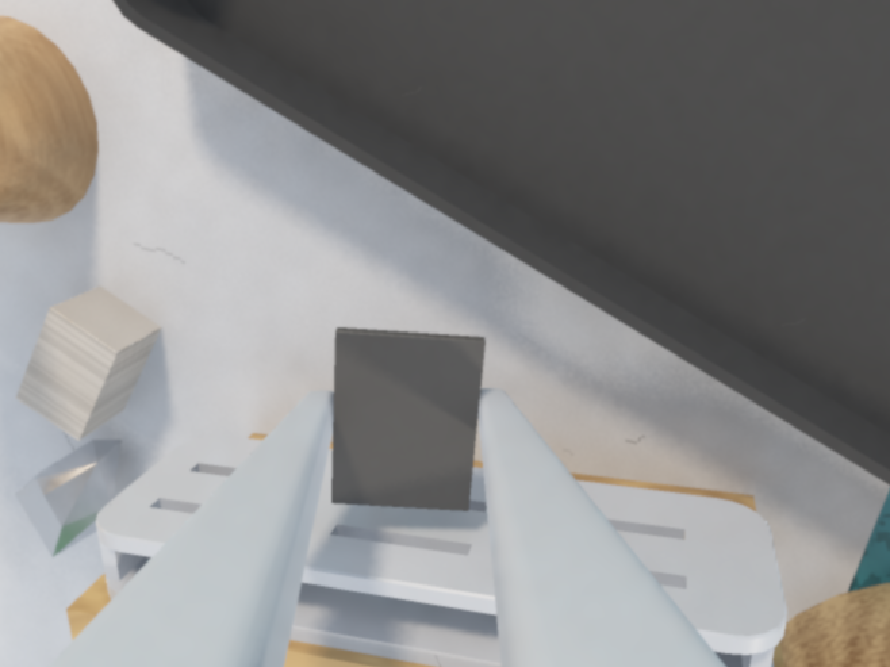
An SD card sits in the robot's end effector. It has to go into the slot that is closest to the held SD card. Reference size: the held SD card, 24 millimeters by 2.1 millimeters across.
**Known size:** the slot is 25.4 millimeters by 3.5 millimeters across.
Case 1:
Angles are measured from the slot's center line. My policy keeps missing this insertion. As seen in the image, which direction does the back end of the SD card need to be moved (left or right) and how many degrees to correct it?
Left, 4 degrees
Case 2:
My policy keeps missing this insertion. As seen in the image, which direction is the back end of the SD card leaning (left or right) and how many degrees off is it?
Right, 4 degrees
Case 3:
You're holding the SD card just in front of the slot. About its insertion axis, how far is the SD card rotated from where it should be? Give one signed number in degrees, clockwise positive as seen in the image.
-15°
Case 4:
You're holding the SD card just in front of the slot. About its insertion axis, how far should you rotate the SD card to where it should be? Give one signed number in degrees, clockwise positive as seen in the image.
+15°
